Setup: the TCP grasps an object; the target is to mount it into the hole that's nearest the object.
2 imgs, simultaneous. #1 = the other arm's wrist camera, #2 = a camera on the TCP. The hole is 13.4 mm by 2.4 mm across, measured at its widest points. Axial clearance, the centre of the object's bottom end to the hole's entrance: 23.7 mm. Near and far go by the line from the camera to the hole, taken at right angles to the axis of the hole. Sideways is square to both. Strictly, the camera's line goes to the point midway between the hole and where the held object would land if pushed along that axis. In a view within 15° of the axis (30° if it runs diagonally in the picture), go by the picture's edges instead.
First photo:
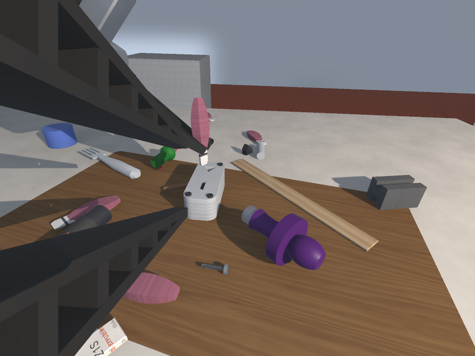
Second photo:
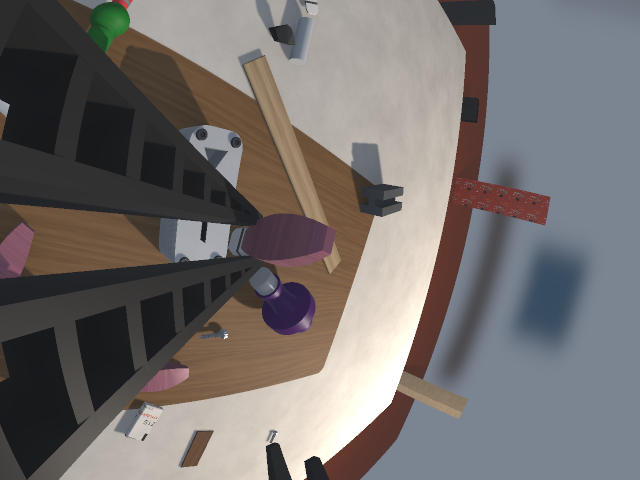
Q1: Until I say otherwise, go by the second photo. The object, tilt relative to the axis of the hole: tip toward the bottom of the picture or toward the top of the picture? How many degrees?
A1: Down, 11°

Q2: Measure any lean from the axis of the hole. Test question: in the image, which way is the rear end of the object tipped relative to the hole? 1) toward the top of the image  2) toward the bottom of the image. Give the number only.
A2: 1

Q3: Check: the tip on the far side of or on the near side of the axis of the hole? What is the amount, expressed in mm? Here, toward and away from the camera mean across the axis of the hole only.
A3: Far side, 2 mm

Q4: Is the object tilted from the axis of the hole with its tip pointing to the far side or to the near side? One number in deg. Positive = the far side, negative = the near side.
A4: +10

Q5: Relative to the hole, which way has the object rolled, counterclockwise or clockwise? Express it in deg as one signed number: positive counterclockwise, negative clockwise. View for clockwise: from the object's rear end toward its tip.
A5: -18

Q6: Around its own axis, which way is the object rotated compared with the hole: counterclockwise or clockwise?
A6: Clockwise
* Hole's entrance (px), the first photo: [202, 185]
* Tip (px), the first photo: [203, 164]
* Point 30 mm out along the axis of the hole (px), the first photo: [201, 158]
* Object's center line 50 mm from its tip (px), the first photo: [199, 110]
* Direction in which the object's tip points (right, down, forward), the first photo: [0.05, 0.96, 0.28]
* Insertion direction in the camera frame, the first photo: [-0.02, 0.86, 0.51]
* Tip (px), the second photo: [231, 240]
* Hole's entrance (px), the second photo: [204, 229]
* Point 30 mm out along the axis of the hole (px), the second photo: [235, 243]
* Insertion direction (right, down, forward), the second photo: [-0.75, -0.24, 0.61]
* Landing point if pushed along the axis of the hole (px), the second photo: [207, 229]
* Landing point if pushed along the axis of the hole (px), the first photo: [204, 185]
